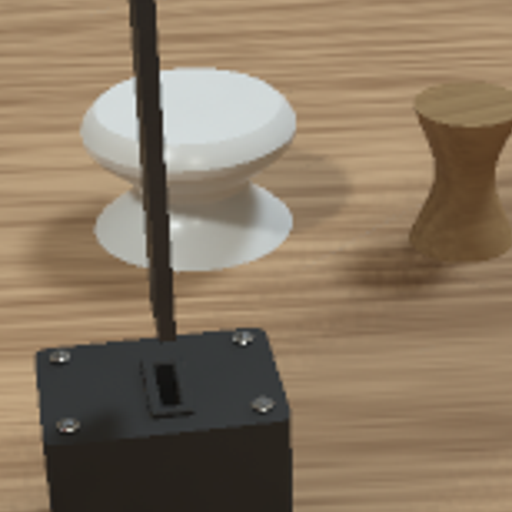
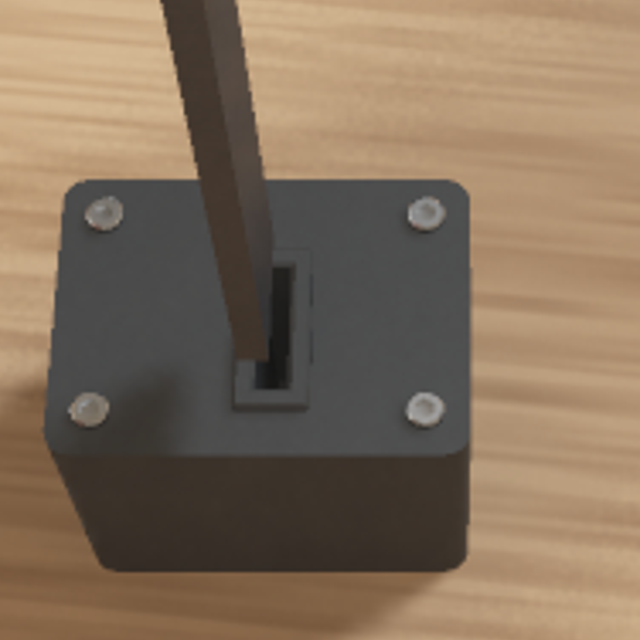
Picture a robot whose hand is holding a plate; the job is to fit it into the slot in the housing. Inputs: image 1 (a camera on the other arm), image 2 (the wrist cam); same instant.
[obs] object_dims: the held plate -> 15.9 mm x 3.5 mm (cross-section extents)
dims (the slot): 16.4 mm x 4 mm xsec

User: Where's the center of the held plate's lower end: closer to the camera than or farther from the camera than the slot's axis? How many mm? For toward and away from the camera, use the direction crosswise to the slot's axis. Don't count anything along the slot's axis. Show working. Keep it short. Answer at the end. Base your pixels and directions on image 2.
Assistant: Image 2: tip at [255, 297], slot at [272, 325]
Image 1: tip at [163, 321], slot at [166, 383]
Let g be the gap along the axis, d the offset away from image 2's camera, and s the offset to the right in image 2
s ≈ -1.4 mm
In image 2 it looks 3.4 mm out along the axis: 0.45 g + 0.89 d + 0.01 s = 3.4
In image 1 it looks 12.2 mm out along the axis: 0.84 g + 0.52 d + 0.14 s = 12.2
Solving: g = 18.0 mm, d = -5.3 mm
So: 5.3 mm closer
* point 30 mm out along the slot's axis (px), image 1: [158, 254]
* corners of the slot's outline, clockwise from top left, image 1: [153, 363], [171, 361], [181, 403], [161, 405]
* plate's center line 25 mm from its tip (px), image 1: [155, 207]
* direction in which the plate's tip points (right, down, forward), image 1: [0.03, 0.81, 0.59]
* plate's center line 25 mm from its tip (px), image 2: [235, 185]
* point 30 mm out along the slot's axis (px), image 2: [252, 203]
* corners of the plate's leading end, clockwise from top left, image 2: [243, 235], [273, 235], [268, 361], [237, 361]
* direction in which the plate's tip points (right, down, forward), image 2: [0.00, 0.42, 0.91]
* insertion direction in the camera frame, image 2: [0.00, 0.42, 0.91]
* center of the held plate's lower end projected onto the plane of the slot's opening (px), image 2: [268, 365]
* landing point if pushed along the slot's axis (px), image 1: [168, 397]
